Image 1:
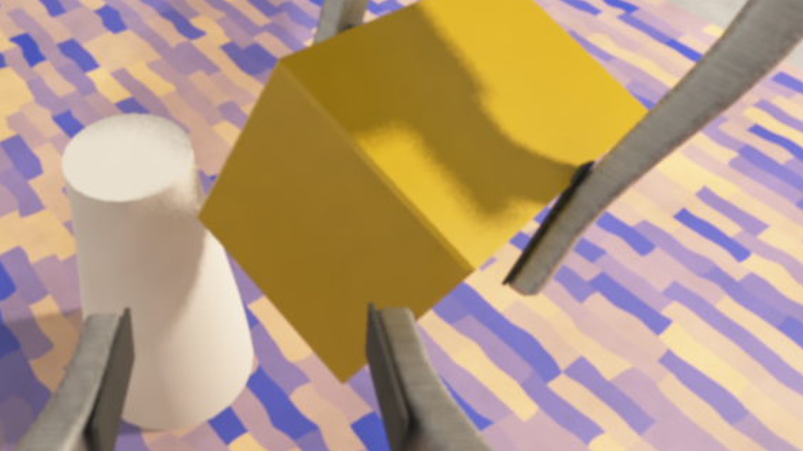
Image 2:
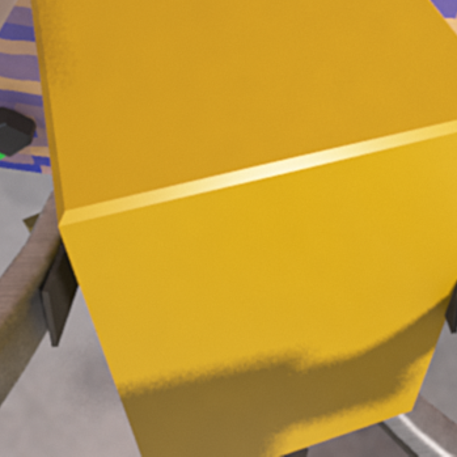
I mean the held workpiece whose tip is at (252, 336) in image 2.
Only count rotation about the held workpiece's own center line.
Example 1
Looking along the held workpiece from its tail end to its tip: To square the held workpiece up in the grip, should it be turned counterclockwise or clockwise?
Clockwise
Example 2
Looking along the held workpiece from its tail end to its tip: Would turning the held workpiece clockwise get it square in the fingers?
Yes
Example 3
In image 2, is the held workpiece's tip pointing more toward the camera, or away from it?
Away
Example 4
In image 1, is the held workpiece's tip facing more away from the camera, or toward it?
Toward
